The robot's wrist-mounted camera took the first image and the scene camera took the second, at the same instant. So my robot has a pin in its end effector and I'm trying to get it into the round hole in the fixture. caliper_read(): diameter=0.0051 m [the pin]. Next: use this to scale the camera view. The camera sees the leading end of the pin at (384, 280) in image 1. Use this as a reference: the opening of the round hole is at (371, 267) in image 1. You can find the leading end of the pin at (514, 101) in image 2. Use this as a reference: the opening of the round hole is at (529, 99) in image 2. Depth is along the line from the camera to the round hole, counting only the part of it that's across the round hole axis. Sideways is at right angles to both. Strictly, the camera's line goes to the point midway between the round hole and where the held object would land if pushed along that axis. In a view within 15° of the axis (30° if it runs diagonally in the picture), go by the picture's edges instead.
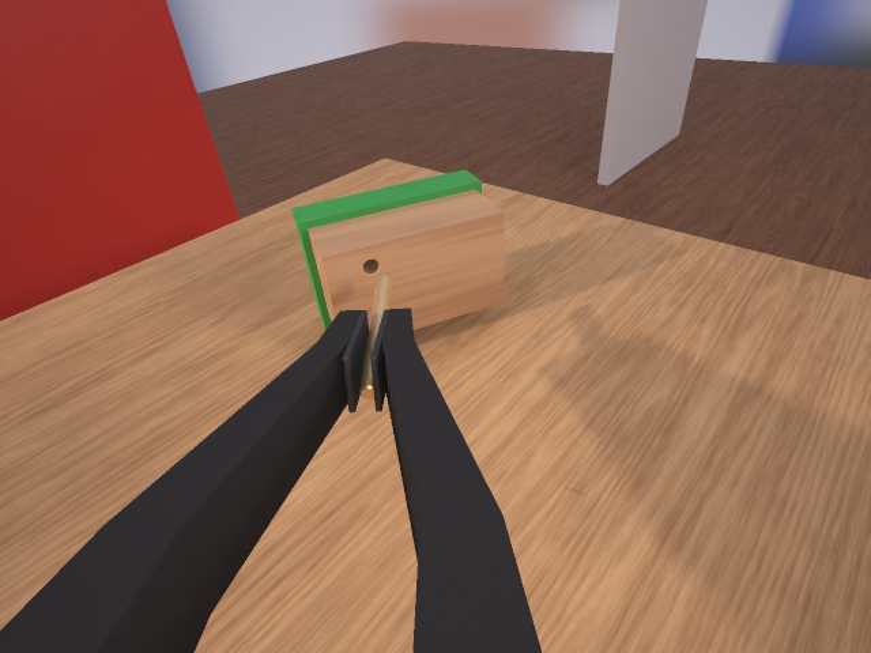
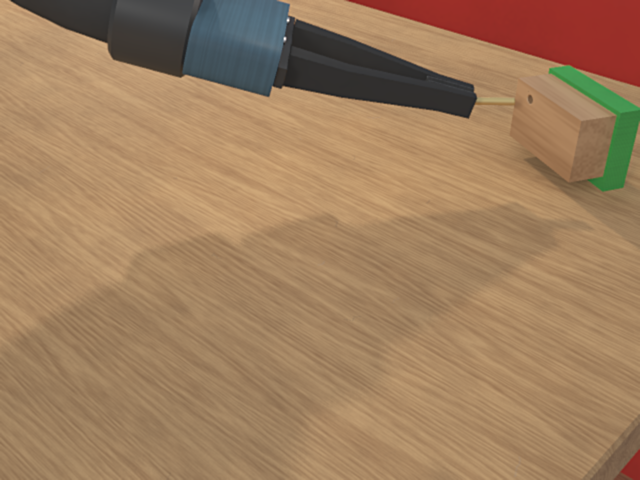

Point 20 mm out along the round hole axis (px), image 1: (387, 294)

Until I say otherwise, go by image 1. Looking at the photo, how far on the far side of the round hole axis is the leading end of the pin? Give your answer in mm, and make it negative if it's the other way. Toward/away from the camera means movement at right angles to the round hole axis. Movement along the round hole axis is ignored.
-0.3
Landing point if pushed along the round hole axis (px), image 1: (374, 264)
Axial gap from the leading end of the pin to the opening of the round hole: 12.6 mm
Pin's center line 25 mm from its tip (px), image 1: (378, 324)
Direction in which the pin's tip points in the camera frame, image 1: [0.00, -0.62, 0.79]
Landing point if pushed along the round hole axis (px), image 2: (531, 99)
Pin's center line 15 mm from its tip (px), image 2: (491, 101)

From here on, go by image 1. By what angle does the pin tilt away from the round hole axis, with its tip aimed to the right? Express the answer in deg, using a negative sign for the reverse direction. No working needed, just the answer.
20.8

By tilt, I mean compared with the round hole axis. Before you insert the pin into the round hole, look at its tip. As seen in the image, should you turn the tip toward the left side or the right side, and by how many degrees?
The left side, 20.8 degrees
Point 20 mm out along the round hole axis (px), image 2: (503, 103)

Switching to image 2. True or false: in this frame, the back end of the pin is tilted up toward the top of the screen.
True

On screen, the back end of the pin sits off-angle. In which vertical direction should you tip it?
Down
